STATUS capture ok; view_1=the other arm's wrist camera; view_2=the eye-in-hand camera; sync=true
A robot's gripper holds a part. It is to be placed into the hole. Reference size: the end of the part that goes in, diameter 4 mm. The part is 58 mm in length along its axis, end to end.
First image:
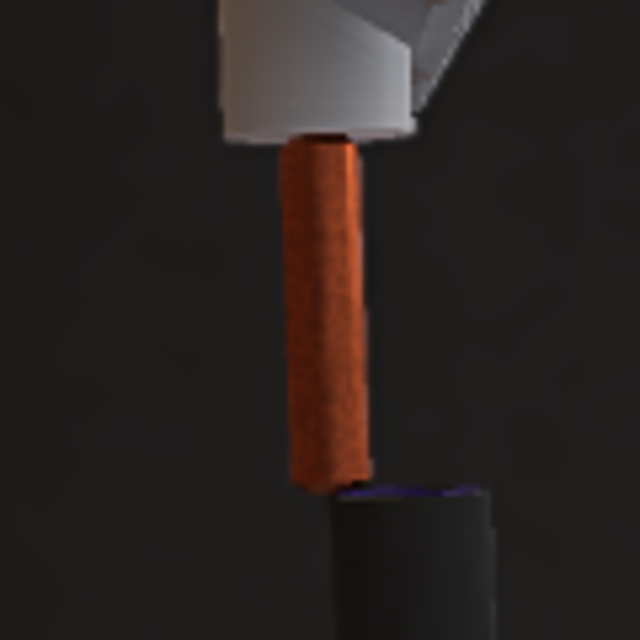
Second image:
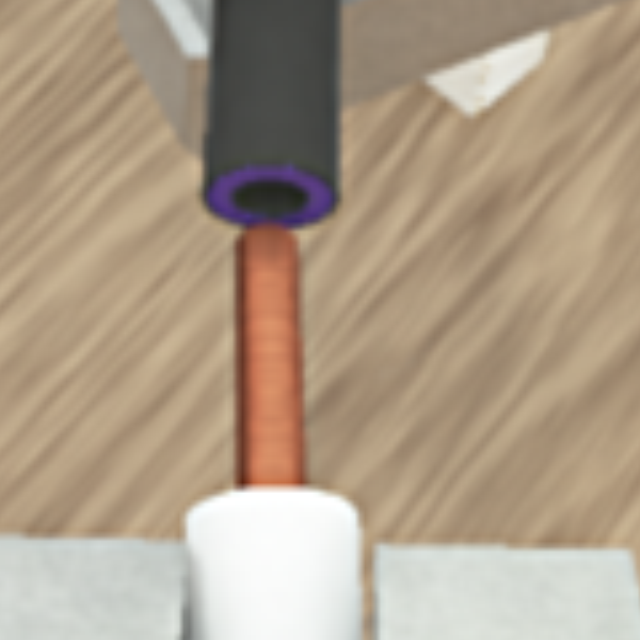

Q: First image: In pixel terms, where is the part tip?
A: (330, 490)

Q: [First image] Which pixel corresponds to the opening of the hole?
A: (409, 492)

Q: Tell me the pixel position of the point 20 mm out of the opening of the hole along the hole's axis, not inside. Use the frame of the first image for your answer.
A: (395, 100)

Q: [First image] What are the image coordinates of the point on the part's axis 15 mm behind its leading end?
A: (320, 194)

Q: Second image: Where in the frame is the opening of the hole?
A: (270, 198)

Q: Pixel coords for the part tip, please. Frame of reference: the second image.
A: (266, 233)

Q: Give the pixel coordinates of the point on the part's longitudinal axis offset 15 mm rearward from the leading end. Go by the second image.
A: (271, 469)

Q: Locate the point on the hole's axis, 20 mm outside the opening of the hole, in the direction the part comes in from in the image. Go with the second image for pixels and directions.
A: (260, 527)

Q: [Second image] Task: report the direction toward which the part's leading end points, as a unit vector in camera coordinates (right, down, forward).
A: [-0.03, -0.83, 0.56]

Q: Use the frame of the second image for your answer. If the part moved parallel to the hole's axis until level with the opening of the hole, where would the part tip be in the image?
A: (266, 230)

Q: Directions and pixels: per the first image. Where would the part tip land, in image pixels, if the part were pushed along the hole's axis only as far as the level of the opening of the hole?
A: (331, 495)

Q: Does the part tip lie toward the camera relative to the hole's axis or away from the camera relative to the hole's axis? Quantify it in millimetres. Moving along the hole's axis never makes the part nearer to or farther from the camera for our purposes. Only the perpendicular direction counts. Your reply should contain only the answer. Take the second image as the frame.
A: 4.0 mm away

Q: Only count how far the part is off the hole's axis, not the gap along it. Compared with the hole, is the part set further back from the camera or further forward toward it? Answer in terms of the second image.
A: Further back

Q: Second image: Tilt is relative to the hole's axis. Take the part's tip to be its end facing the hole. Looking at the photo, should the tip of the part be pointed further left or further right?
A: It should be pointed further right.

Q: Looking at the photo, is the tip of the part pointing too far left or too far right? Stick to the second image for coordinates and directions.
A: It's pointing too far left.
